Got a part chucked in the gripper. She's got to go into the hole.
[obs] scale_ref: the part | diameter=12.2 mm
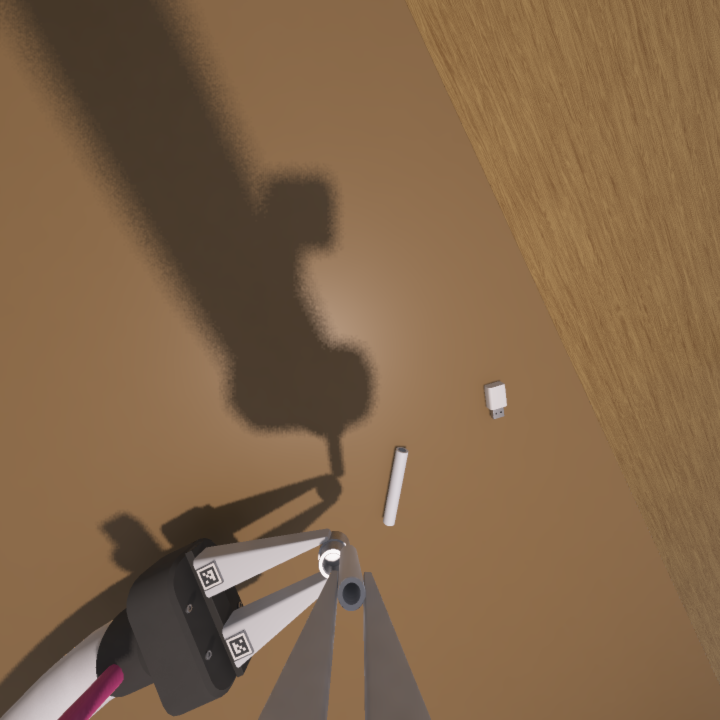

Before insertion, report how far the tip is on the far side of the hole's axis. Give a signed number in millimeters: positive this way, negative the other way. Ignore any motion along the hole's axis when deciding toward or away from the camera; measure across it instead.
-8.7
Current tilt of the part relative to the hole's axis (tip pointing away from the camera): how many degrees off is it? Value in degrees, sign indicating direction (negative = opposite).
18
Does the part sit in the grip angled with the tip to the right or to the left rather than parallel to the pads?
left
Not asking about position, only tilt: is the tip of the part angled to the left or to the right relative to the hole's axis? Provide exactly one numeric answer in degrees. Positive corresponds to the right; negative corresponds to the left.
0
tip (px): (348, 554)
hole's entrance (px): (332, 564)
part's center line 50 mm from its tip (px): (350, 573)
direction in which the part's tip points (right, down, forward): [-0.05, 0.41, 0.91]
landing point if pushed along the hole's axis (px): (348, 552)
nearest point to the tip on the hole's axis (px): (332, 567)
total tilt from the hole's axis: 18°
